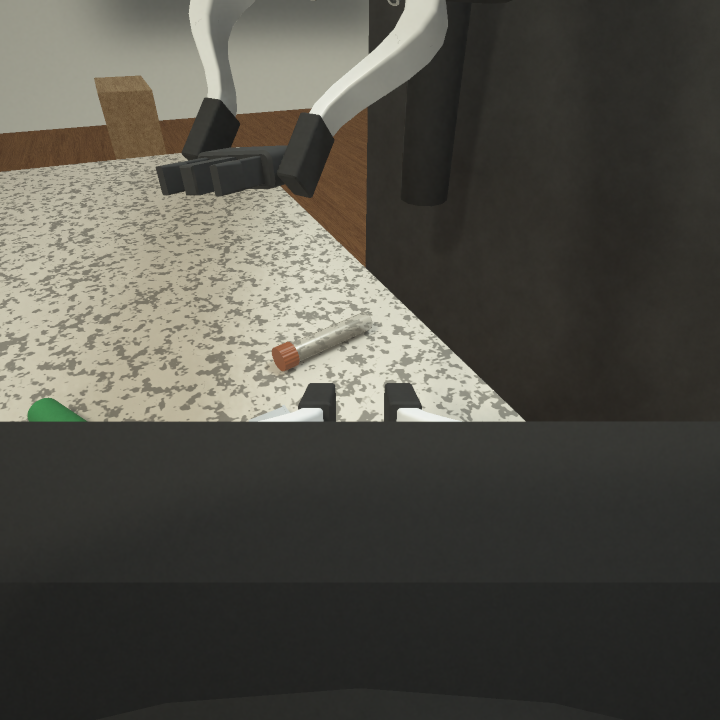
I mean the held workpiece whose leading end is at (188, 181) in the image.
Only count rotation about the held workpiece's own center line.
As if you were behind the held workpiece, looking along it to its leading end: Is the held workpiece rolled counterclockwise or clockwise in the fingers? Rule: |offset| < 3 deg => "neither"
Clockwise
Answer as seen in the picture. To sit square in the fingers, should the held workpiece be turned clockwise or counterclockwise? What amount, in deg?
Clockwise, 10 deg
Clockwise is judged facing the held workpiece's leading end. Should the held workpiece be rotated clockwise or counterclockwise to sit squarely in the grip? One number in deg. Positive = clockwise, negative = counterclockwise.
10
